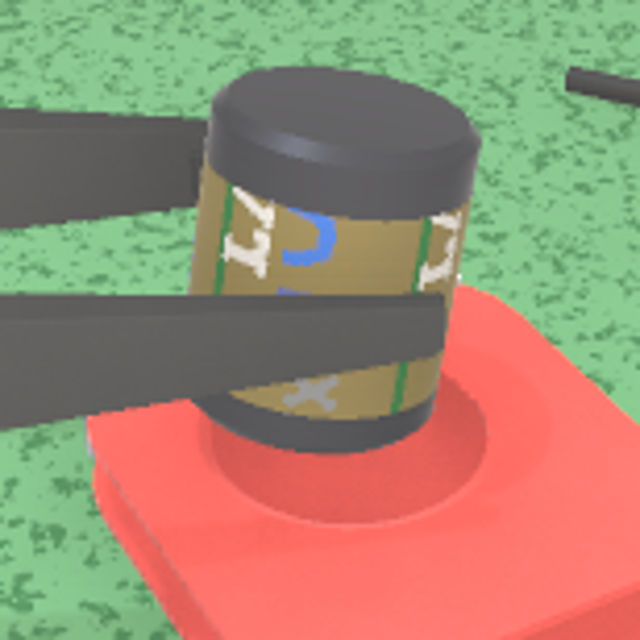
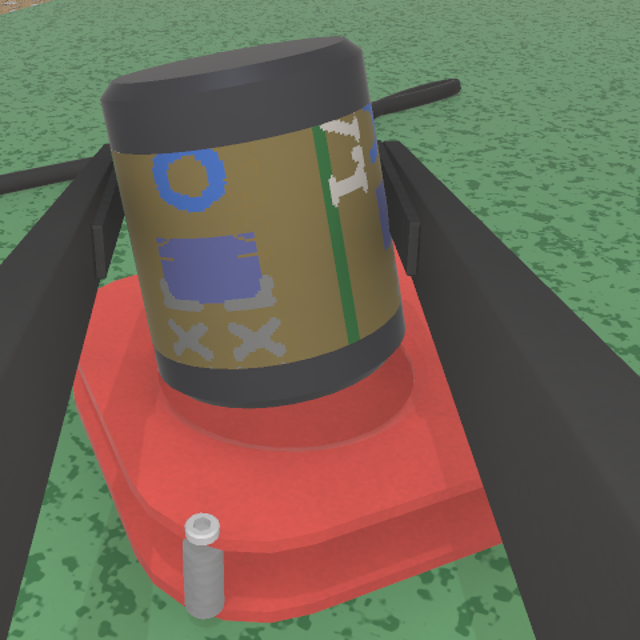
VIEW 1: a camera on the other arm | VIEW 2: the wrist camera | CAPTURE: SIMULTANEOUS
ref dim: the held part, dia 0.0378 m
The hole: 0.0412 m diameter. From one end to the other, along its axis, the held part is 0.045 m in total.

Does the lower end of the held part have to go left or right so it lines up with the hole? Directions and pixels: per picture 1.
right
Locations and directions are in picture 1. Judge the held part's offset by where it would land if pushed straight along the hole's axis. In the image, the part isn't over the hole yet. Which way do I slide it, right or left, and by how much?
Right, 6.6 mm
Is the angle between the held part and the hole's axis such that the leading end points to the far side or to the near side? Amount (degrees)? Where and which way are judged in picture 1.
11 degrees to the near side
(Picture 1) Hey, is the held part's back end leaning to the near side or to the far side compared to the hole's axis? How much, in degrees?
11 degrees to the far side
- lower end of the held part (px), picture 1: (304, 397)
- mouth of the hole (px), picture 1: (349, 426)
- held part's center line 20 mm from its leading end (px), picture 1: (323, 273)
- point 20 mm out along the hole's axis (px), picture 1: (350, 317)
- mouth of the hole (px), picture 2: (284, 359)
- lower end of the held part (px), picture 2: (282, 352)
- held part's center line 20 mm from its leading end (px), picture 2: (259, 228)
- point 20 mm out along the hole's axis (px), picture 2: (285, 247)
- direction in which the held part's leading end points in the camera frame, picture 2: [0.18, 0.97, 0.19]
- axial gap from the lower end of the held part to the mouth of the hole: 5.4 mm
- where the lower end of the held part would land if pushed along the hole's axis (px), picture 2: (282, 382)
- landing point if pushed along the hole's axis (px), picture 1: (305, 426)
